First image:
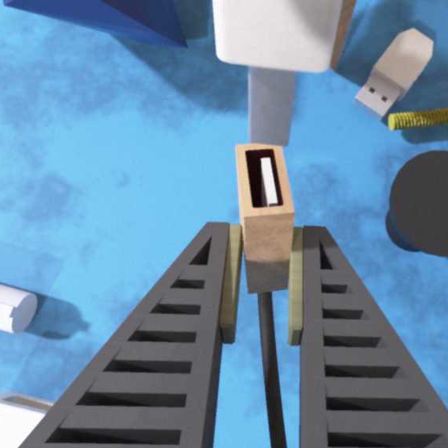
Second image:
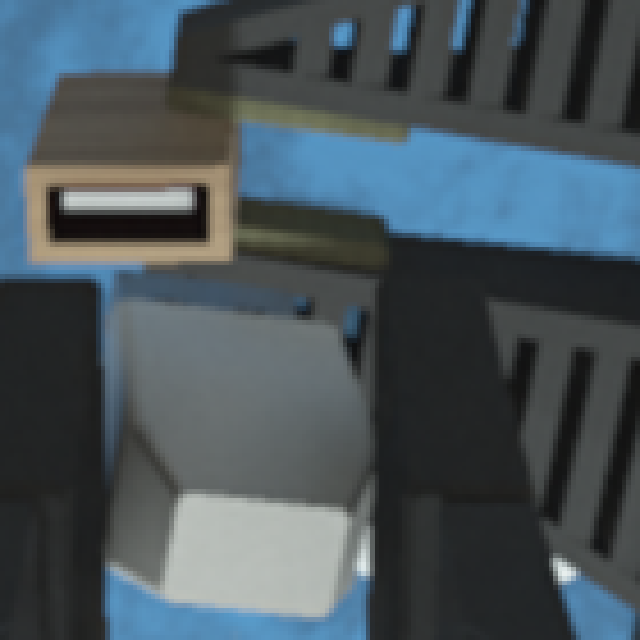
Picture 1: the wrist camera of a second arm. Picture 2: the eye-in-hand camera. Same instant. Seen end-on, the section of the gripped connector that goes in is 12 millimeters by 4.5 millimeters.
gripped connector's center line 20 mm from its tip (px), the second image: (227, 435)
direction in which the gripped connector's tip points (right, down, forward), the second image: [-0.12, -0.34, 0.93]
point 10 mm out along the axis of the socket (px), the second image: (116, 264)
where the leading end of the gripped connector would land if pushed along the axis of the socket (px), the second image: (211, 209)
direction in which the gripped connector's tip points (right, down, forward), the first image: [-0.10, 0.47, 0.88]
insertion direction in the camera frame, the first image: [-0.07, 0.59, 0.81]
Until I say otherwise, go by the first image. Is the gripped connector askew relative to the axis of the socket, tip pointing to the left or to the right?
left
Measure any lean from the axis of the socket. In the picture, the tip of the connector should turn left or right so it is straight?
right
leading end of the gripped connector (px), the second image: (197, 309)
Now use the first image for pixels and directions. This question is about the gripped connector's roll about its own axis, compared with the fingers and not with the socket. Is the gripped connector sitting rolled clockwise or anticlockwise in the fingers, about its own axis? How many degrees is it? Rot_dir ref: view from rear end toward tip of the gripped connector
clockwise, 10.0°
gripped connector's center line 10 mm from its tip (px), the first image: (277, 35)
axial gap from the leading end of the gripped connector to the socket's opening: 19.1 mm
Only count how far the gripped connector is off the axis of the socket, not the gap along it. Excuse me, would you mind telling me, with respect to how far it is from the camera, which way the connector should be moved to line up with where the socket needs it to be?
Farther from the camera
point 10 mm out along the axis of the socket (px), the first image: (263, 128)
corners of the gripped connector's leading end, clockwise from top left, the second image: (114, 266), (290, 289), (278, 351), (103, 329)
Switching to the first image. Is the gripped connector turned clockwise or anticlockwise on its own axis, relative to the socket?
clockwise
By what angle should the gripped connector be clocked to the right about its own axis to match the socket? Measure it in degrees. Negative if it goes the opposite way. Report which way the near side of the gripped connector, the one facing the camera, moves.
11.6
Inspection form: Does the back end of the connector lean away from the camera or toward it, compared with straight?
The back end leans 8.0° toward the camera.
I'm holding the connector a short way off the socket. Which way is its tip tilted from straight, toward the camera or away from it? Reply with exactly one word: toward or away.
away
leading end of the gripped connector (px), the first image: (272, 105)
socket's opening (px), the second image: (128, 214)
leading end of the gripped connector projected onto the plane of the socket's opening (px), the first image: (270, 207)
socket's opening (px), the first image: (263, 176)
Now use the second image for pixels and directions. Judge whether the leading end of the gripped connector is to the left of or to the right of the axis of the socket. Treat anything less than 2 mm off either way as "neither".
right
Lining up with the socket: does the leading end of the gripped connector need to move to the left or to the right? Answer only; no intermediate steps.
left
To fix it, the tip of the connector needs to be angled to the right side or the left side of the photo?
It needs to be angled to the right side.
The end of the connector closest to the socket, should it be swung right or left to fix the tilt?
It should be swung right.
